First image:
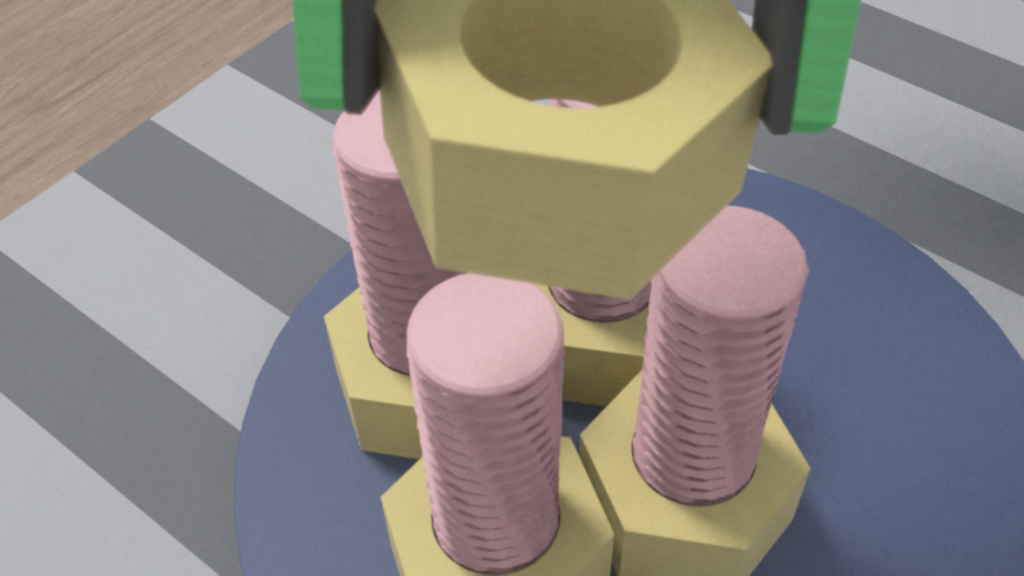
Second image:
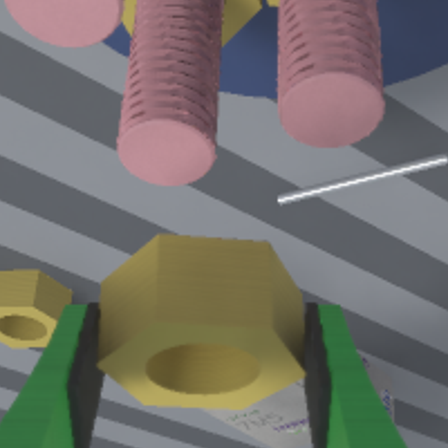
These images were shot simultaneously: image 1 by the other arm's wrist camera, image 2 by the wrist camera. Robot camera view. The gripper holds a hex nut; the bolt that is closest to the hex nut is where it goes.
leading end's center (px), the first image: [559, 165]
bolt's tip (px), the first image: [484, 327]
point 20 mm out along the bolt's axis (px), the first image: [478, 236]
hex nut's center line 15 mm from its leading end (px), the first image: [567, 71]
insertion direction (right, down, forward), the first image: [0.02, 0.64, 0.77]
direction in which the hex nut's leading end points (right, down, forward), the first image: [-0.03, 0.63, 0.78]
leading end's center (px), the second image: [203, 287]
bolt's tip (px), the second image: [165, 156]
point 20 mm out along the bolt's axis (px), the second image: [159, 223]
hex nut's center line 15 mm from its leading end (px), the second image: [203, 347]
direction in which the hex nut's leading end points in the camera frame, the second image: [-0.01, -0.88, 0.48]
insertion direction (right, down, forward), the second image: [0.04, -0.87, 0.49]
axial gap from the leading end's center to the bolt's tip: 35.4 mm
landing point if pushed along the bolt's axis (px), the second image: [210, 163]
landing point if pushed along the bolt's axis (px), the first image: [556, 340]
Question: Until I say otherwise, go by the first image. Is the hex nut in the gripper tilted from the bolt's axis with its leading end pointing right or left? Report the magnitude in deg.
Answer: left, 3 degrees
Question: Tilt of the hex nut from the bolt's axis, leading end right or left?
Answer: left
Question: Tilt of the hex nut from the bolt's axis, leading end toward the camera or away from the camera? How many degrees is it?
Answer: away, 1 degree
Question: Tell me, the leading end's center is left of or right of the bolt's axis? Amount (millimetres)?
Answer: right, 10.5 mm
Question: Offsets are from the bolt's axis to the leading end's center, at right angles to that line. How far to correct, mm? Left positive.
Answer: 10.5 mm
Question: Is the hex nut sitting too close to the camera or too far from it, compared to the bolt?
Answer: Too close
